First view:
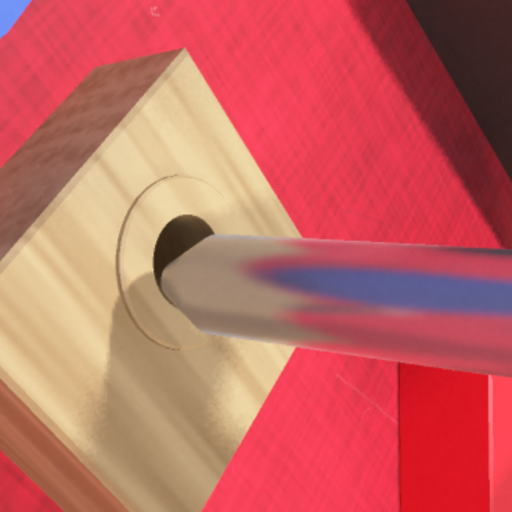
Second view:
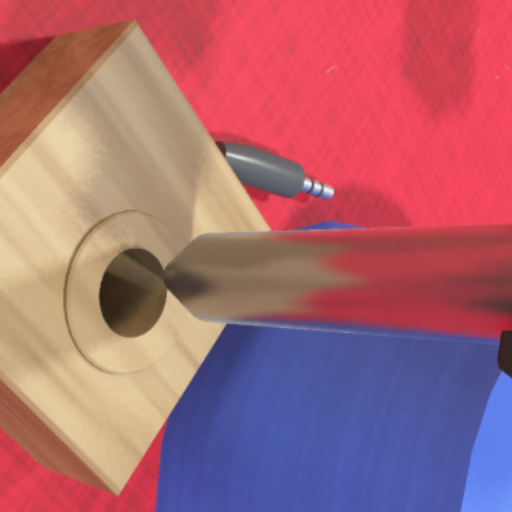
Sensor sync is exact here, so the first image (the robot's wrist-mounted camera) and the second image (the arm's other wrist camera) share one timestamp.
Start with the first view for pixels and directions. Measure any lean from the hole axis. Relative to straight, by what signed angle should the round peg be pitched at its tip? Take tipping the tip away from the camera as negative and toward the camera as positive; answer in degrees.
-2°

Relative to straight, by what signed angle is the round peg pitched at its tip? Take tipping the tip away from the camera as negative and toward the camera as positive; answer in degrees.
+2°

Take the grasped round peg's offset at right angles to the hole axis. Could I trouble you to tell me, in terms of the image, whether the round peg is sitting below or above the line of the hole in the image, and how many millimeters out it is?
Below, 2.4 mm

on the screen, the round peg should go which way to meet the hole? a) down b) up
b

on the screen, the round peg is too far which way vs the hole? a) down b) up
a

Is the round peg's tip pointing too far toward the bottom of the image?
No

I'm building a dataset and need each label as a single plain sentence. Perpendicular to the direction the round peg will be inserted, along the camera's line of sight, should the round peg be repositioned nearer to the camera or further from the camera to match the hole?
It should be repositioned further from the camera.

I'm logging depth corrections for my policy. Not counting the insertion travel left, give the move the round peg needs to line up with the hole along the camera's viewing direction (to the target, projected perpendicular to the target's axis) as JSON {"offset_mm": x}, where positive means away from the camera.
{"offset_mm": 5.5}
